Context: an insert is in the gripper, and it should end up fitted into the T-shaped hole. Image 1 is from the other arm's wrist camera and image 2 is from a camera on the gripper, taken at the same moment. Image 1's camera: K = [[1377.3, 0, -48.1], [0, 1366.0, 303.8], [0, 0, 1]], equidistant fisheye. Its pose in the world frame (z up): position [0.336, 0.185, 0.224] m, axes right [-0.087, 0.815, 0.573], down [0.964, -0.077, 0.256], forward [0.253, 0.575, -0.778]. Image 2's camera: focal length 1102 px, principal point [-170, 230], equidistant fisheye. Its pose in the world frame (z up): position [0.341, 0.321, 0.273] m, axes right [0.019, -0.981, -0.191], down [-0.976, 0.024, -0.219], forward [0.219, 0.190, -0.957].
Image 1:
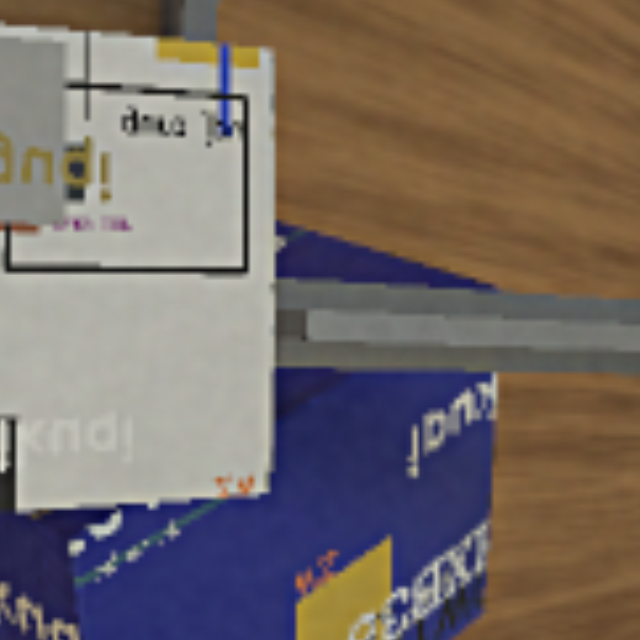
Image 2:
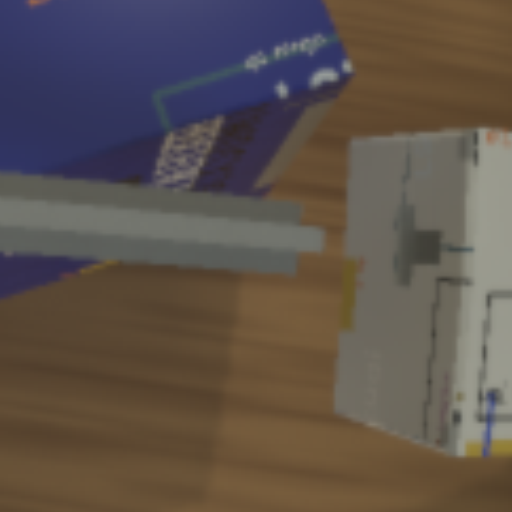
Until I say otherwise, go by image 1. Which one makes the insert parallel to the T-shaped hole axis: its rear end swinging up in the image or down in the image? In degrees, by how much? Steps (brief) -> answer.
Tip at [284, 323]
30 mm back along its center line: [511, 332]
If it were straight, that would be at [505, 321]
The difference has a component of 11.0 px down in the image
At about 9.05 px/mm, that's 11.0 / 9.05 = 1.2 mm
Its rear end leans asin(1.2 / 30) = 2° that way, so its tip points up in the image
Answer: up, 2 degrees

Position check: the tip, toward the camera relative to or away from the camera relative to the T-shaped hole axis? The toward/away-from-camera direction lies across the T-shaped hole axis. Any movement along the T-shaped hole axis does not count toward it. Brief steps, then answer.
Image 1: tip at [284, 323], T-shaped hole at [214, 324]
Image 2: tip at [306, 239], T-shaped hole at [417, 246]
Let g be the gap along the axis, d the offset away from image 1's camera, and s the offset downward in image 1
s ≈ -0.1 mm
In image 1 it looks 6.9 mm out along the axis: 0.86 g - 0.51 d = 6.9
In image 2 it looks 14.0 mm out along the axis: 0.82 g + 0.57 d - 0.03 s = 14.0
Solving: g = 12.2 mm, d = 7.0 mm
Answer: away
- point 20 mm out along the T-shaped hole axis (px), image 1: [388, 323]
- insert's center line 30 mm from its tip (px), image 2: [81, 218]
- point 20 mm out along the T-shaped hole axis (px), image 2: [277, 240]
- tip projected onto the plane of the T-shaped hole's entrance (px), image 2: [387, 243]
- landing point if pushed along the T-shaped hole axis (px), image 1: [176, 324]
